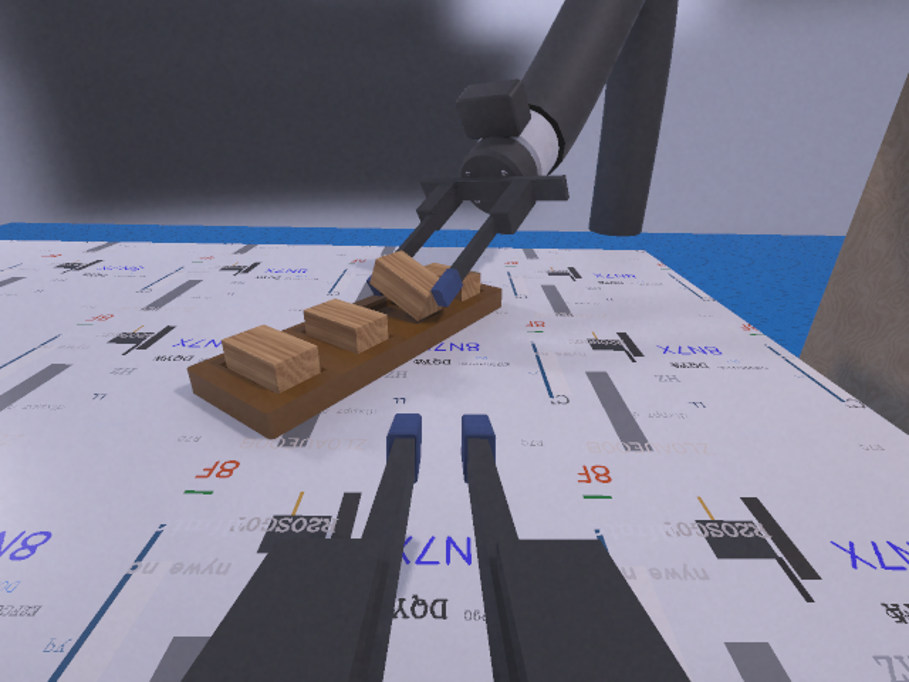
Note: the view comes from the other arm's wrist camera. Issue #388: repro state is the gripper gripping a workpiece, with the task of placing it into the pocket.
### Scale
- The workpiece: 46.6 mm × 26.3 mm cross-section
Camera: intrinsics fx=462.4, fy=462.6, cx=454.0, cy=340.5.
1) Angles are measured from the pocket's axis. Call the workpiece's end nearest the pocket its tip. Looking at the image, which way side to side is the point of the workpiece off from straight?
Left

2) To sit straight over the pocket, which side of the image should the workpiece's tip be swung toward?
Right

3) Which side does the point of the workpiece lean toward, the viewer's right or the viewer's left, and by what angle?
The viewer's left, 16°

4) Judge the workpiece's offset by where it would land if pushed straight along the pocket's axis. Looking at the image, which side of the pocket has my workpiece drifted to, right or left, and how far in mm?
Right, 2.2 mm

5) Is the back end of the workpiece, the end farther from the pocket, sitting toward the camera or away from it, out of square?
Toward the camera

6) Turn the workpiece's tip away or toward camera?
toward
